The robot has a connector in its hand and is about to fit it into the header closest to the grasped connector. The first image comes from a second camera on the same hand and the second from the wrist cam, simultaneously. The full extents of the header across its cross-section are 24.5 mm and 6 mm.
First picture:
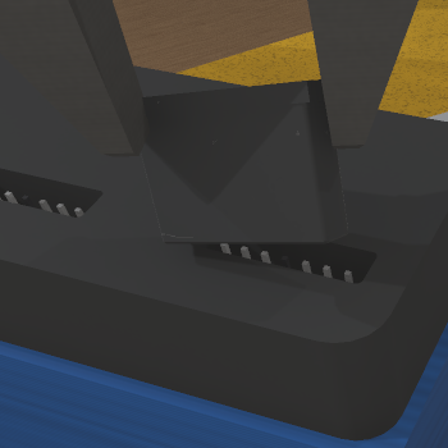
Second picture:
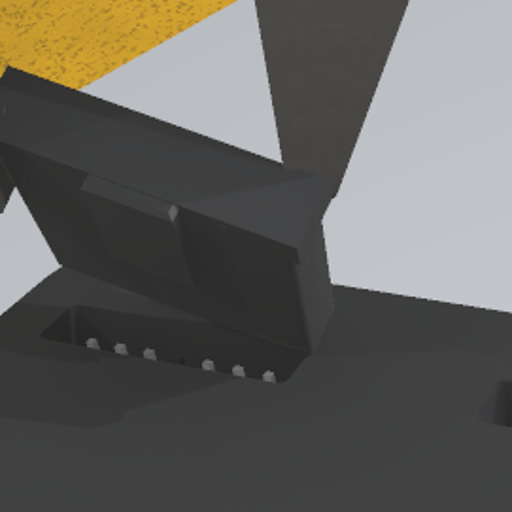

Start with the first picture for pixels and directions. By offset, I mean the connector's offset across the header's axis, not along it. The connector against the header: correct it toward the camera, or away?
away
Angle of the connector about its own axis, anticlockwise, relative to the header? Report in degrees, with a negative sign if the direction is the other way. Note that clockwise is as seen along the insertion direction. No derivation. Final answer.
-1.1
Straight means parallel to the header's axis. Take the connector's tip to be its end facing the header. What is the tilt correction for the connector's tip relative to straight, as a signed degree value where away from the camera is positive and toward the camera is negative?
+28.1°
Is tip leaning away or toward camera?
toward
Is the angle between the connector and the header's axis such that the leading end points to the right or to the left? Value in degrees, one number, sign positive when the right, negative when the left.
-5.1
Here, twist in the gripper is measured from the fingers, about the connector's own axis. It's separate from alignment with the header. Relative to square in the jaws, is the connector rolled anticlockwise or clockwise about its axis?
clockwise
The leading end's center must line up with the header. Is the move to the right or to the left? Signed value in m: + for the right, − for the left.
+0.0031
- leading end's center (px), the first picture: (253, 239)
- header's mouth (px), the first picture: (282, 248)
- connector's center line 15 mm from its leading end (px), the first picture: (226, 103)
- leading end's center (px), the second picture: (196, 285)
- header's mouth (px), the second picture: (173, 341)
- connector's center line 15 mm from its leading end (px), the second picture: (154, 168)
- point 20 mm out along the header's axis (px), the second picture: (112, 101)
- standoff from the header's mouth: 0.0037 m
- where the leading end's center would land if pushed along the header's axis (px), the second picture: (205, 324)
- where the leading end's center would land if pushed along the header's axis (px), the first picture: (261, 263)
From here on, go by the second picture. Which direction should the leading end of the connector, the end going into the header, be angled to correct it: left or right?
left
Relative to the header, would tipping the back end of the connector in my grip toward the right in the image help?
Yes
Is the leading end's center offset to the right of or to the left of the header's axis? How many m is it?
right, 0.0030 m
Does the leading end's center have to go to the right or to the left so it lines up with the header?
left
